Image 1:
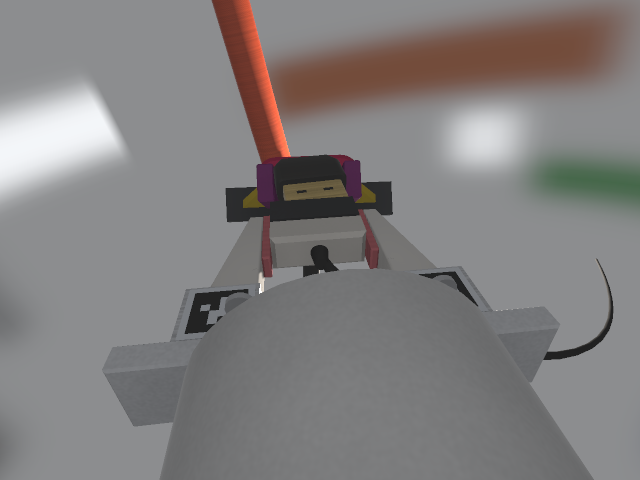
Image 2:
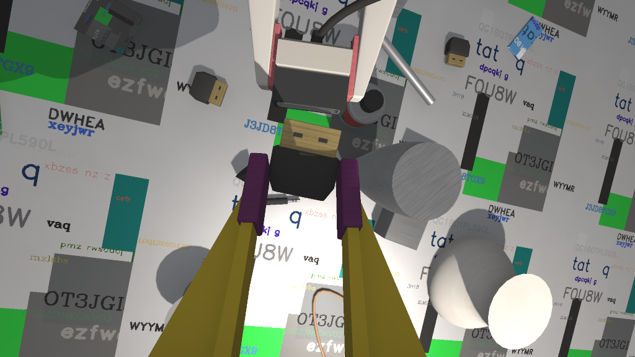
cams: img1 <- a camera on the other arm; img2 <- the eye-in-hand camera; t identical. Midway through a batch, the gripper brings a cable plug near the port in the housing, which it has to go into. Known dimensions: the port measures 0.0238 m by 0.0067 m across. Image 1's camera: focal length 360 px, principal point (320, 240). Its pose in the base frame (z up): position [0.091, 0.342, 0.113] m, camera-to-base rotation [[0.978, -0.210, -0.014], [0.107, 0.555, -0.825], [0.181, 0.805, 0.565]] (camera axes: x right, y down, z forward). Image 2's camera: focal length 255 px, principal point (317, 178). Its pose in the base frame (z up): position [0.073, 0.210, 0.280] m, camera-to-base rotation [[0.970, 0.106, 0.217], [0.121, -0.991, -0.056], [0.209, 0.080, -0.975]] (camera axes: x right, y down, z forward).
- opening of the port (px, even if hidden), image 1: (312, 213)
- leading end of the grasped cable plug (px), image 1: (317, 204)
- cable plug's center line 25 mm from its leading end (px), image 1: (306, 170)
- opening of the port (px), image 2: (308, 108)
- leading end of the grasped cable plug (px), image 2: (313, 124)
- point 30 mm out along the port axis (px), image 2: (299, 181)
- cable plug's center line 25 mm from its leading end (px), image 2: (300, 183)
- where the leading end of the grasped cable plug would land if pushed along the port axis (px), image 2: (315, 109)
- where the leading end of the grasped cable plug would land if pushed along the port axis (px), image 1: (319, 213)

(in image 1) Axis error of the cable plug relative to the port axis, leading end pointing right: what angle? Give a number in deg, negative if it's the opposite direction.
4

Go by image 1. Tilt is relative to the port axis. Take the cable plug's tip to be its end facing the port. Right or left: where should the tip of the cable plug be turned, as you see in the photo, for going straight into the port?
left

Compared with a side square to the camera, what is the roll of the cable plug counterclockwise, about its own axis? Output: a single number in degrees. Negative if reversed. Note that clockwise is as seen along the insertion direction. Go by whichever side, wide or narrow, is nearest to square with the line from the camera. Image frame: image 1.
15

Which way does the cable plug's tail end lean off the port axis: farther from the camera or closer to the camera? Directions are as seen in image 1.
closer
